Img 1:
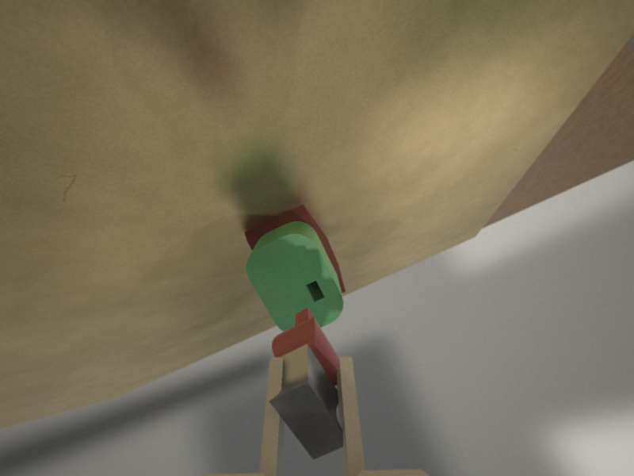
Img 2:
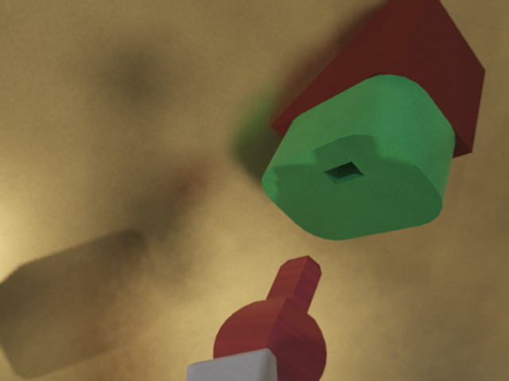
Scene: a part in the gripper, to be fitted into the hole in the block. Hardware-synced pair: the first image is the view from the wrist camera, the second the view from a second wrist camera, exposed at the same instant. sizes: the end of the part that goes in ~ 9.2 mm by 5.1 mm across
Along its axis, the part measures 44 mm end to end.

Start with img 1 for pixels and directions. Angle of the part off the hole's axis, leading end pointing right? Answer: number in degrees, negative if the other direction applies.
-1.2
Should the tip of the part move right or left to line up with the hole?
Right
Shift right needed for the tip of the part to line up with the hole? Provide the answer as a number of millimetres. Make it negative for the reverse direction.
3.3
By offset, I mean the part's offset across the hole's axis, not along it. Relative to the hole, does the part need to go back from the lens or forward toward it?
Back from the lens, 2.8 mm.
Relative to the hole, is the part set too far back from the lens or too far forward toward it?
Too far forward toward the lens, 2.8 mm.
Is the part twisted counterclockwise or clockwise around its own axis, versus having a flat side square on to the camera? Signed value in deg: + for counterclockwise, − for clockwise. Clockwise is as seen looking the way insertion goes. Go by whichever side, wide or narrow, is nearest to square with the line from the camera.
27.5
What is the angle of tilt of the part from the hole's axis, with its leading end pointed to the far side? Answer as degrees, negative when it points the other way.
-0.5
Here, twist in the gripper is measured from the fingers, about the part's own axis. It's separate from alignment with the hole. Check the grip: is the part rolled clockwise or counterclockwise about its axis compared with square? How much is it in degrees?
Counterclockwise, 28.2 degrees
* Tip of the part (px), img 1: [307, 317]
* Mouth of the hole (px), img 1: [315, 291]
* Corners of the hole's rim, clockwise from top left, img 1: [305, 285], [316, 280], [324, 297], [314, 302]
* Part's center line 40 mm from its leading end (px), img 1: [310, 407]
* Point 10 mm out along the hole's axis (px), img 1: [315, 302]
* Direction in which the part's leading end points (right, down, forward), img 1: [-0.04, -0.29, 0.96]
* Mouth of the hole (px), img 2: [343, 173]
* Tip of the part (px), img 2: [303, 262]
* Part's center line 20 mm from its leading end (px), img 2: [271, 341]
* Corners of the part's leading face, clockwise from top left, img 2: [288, 259], [308, 255], [319, 265], [299, 269]
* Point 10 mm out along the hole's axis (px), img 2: [331, 202]
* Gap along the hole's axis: 26.2 mm
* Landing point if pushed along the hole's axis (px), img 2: [336, 181]
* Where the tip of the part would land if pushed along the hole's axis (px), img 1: [308, 286]
